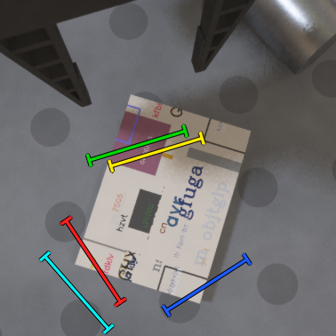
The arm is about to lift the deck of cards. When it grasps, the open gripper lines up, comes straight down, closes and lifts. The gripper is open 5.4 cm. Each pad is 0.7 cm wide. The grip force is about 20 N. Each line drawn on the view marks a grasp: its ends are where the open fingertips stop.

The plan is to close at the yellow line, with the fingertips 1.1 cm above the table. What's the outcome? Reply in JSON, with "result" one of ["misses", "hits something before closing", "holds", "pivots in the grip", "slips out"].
{"result": "hits something before closing"}
